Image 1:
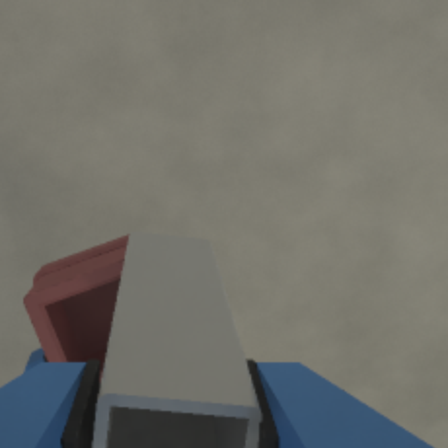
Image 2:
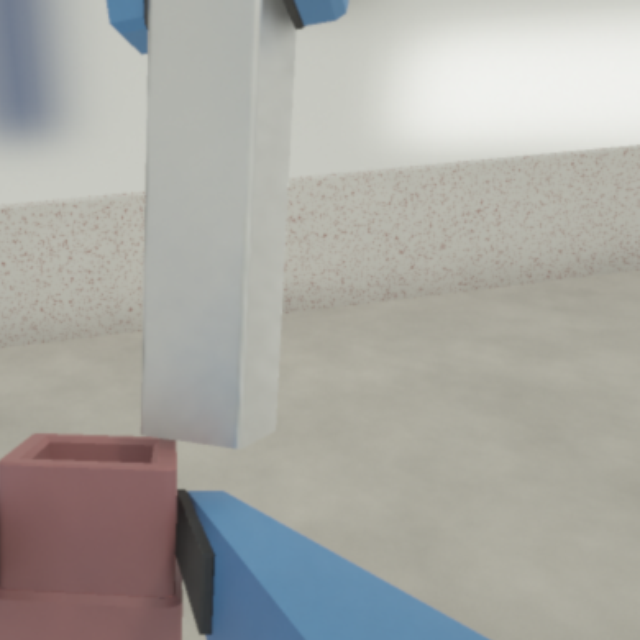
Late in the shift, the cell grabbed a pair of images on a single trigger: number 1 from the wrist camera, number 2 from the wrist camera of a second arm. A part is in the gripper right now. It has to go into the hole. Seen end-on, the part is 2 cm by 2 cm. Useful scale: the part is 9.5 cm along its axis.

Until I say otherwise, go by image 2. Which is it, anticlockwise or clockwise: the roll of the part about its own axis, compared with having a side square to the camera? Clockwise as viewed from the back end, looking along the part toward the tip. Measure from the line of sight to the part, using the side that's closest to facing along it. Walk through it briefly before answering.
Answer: Across its tip, its midline runs from [162, 425] to [260, 438]
Square to the camera, that would run from [156, 429] to [263, 434]
So it's rolled about 23° clockwise
Answer: clockwise
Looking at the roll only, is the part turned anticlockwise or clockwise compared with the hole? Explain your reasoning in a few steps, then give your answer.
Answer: Across its tip, its midline runs from [162, 425] to [260, 438]
Matched to the hole, that would run from [156, 430] to [263, 433]
So it's rolled about 27° clockwise
Answer: clockwise
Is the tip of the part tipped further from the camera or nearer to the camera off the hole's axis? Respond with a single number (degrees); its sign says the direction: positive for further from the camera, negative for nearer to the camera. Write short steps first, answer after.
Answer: If it were straight, the part would be seen about 81° from end-on
It's seen about 78° from end-on
Its back end leans 81 - 78 = 3° nearer to the camera, so its tip points further from the camera
Answer: 3
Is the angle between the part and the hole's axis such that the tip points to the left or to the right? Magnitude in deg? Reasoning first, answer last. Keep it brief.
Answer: Tip at [209, 431]
50 mm back along its center line: [219, 156]
If it were straight, that would be at [218, 159]
The difference has a component of 0.7 px to the left
At about 5.61 px/mm, that's 0.7 / 5.61 = 0.1 mm
Its back end leans asin(0.1 / 50) = 0° that way
Answer: 0 degrees
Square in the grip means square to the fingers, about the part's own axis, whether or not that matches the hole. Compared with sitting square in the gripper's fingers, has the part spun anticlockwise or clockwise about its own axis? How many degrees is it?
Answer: 6 degrees clockwise
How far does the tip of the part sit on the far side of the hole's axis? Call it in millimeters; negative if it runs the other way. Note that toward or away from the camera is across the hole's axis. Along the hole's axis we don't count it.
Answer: 7.3
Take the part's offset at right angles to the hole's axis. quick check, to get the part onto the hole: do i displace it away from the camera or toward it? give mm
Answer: toward the camera, 7.3 mm
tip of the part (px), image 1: [166, 275]
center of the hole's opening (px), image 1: [98, 330]
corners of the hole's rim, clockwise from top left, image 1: [43, 306], [122, 278], [151, 354], [74, 381]
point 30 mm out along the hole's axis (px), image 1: [84, 371]
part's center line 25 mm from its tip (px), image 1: [167, 306]
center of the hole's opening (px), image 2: [95, 448]
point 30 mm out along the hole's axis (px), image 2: [98, 280]
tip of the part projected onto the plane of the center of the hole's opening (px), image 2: [209, 444]
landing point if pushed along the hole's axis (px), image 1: [166, 273]
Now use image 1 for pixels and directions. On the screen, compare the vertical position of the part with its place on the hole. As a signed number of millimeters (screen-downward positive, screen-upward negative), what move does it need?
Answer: +14.3 mm
